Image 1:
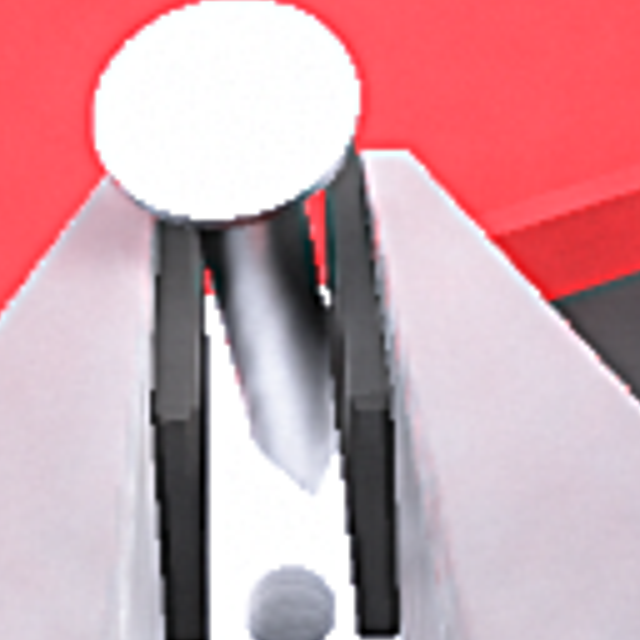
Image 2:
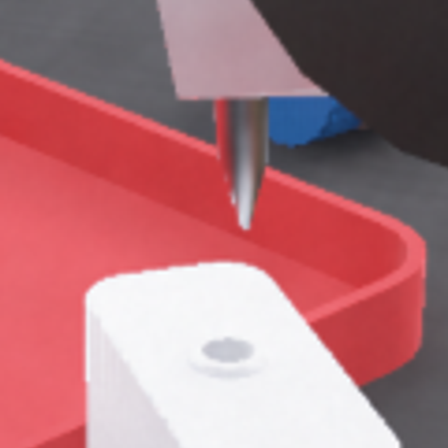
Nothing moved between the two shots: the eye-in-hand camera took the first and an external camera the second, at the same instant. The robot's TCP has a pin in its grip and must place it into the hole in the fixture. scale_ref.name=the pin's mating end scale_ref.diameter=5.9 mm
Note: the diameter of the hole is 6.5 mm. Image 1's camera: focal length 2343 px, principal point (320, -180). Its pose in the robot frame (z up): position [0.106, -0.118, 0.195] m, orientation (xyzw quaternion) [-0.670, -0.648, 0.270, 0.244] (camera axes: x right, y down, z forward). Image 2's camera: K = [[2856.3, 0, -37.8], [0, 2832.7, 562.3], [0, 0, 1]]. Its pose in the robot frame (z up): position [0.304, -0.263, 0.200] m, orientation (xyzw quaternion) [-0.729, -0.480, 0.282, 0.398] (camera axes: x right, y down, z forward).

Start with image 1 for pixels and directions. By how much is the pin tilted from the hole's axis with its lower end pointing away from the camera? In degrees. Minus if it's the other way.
-1
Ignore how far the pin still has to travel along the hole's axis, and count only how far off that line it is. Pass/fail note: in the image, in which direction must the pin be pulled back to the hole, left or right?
Left
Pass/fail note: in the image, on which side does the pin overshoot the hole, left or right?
Right
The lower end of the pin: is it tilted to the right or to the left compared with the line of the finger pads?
Right
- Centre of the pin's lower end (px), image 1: (313, 492)
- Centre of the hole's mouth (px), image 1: (290, 610)
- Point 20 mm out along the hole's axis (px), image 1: (271, 467)
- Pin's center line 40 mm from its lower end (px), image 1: (227, 112)
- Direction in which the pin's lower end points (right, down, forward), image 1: [0.10, 0.68, 0.73]
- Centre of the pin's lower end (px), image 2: (245, 227)
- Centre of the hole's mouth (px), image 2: (228, 350)
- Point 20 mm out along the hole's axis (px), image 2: (231, 193)
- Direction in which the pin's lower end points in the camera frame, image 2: [0.08, 0.84, 0.54]
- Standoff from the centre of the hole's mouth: 15 mm
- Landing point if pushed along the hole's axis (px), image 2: (242, 343)
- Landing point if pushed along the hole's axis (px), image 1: (324, 597)
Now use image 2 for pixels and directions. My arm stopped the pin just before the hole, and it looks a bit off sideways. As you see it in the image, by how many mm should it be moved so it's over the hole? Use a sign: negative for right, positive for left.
+2 mm
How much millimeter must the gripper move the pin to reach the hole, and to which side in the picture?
2 mm to the left
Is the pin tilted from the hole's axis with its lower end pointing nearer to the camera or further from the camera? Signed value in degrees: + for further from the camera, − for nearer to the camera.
1
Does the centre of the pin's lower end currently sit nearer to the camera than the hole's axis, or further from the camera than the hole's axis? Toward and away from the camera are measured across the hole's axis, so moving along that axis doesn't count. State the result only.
Further
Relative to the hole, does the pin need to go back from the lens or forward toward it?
Forward toward the lens, 2 mm.
